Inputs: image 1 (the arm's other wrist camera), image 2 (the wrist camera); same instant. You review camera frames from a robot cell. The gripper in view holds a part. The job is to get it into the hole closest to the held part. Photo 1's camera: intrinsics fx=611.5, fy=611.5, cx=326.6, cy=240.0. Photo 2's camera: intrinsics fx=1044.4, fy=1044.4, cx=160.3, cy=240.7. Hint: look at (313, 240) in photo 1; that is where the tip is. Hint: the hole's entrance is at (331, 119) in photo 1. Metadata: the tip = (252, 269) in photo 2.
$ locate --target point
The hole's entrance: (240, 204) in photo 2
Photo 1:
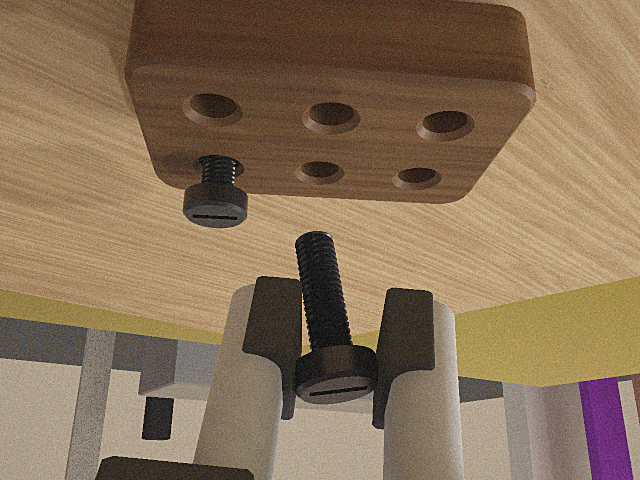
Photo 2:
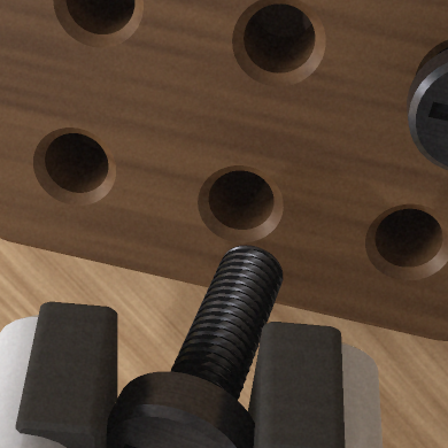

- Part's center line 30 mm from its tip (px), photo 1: (337, 383)
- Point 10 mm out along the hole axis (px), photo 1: (330, 160)
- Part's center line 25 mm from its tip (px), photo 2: (190, 418)
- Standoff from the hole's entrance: 25.9 mm
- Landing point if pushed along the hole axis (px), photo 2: (266, 180)
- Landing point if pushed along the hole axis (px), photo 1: (315, 130)
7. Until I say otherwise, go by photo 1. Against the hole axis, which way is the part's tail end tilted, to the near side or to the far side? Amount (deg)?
Near side, 10.9 degrees
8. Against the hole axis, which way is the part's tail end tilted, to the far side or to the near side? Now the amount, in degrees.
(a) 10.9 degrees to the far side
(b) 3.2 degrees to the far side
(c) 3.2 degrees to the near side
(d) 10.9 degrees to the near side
d
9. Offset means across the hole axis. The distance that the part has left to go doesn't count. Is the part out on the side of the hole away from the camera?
Yes
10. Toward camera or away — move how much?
4.4 mm toward the camera.
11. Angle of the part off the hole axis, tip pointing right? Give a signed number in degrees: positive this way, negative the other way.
-9.1
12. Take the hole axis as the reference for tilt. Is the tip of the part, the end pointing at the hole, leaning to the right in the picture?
No
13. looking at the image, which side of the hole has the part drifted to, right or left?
left
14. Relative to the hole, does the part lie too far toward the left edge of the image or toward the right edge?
It lies too far toward the left edge.
